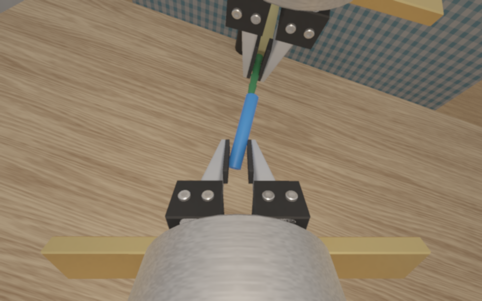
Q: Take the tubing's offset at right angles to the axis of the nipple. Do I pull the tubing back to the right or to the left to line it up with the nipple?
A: left
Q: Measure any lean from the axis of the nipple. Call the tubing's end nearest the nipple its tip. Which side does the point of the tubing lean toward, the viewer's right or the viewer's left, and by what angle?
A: The viewer's right, 2°
